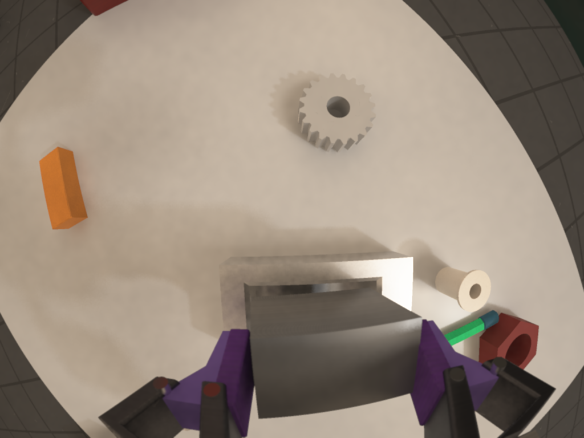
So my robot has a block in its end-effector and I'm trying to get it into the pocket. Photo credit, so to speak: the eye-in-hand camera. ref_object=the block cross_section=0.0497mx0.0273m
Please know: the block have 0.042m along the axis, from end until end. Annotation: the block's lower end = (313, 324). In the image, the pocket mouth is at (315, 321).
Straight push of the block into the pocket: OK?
No. Tilt the block's back end 6.4° left, pivoting on its leading end. Then guide it straight in.

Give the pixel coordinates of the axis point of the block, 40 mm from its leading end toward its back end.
(340, 369)

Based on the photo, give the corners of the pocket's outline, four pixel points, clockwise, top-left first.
(248, 286), (378, 281), (375, 350), (253, 356)

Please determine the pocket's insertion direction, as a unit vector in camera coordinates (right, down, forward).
[-0.02, 0.00, 1.00]

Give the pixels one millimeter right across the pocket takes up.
2.3

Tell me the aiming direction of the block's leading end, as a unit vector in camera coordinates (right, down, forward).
[-0.13, 0.01, 0.99]

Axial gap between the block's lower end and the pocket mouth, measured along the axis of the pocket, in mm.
4.1 mm

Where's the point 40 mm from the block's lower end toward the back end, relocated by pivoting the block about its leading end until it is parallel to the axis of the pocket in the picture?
(325, 371)

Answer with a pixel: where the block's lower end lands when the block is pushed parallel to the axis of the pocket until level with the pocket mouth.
(312, 320)
